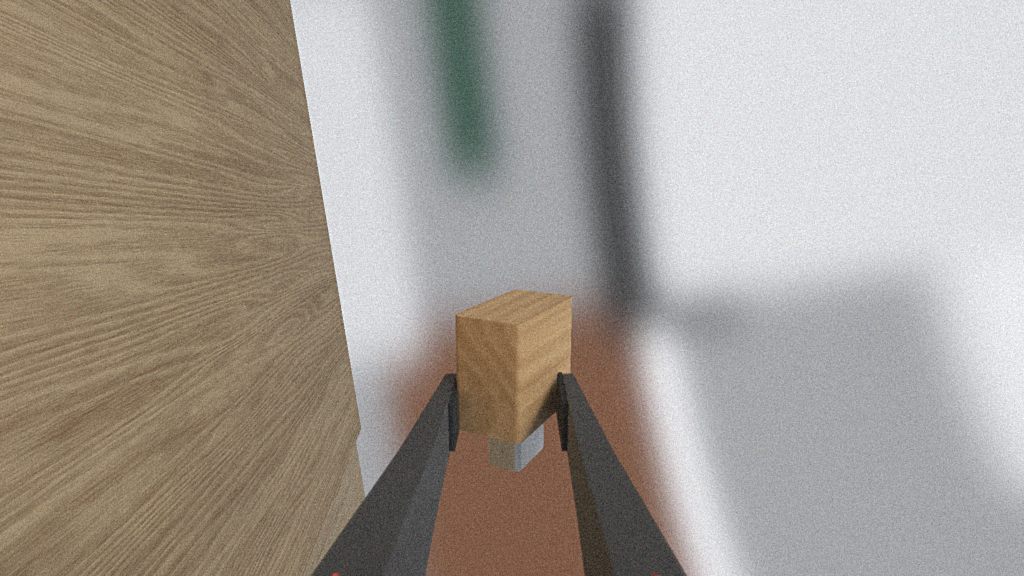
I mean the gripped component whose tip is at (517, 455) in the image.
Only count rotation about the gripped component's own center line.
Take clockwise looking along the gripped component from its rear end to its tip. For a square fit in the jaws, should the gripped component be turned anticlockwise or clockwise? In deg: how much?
Anticlockwise, 27.4 degrees
